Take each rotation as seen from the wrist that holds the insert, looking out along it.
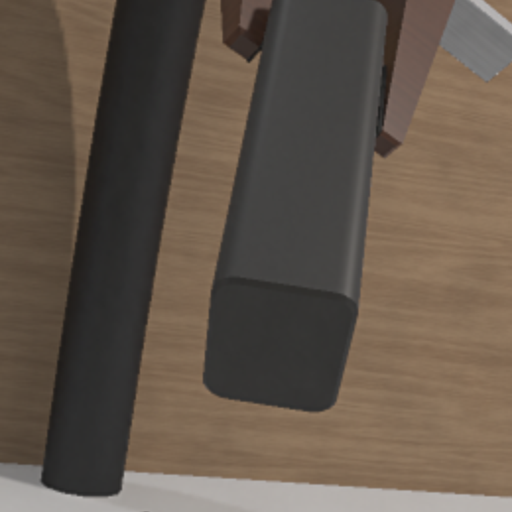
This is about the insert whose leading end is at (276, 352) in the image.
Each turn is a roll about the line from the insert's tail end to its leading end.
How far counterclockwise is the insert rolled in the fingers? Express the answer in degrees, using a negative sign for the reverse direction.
-32
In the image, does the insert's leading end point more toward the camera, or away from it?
Toward
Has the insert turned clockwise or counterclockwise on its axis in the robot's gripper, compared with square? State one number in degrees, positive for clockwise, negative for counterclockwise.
32
